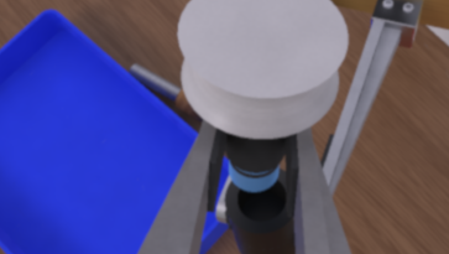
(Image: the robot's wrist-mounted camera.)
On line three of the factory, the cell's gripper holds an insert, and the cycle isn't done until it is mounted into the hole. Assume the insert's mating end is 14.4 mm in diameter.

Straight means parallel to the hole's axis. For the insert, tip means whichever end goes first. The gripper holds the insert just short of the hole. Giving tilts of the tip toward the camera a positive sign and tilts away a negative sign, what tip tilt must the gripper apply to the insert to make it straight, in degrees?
-4°

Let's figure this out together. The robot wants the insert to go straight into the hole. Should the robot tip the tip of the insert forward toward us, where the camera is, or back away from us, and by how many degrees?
Back away from us, 4 degrees.

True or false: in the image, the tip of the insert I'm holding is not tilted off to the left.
False

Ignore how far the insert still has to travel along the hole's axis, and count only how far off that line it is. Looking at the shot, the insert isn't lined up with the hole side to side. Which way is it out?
Left

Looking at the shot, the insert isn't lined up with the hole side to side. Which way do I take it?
Right

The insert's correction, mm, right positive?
1 mm

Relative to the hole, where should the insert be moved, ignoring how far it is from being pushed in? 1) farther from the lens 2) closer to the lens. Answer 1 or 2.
2
